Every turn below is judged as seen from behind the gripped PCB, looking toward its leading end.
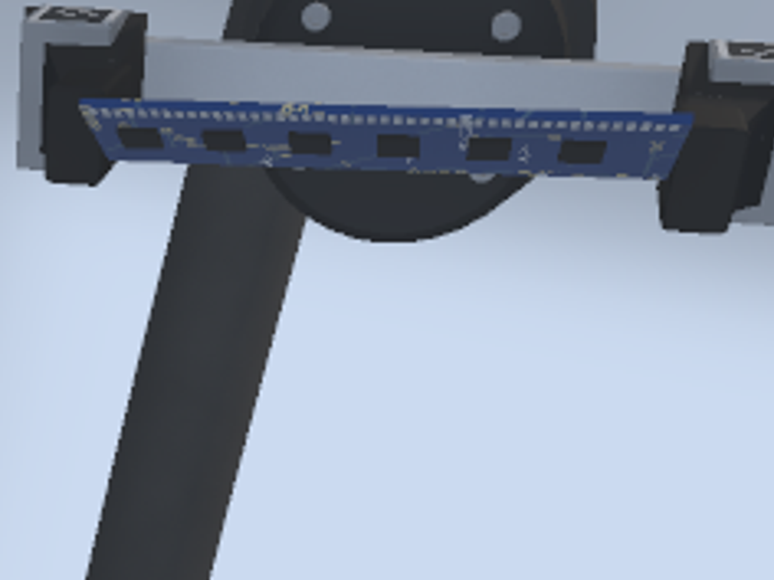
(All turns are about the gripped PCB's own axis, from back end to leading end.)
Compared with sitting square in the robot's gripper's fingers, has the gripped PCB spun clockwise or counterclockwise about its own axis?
Clockwise
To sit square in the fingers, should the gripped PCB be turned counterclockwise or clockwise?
Counterclockwise
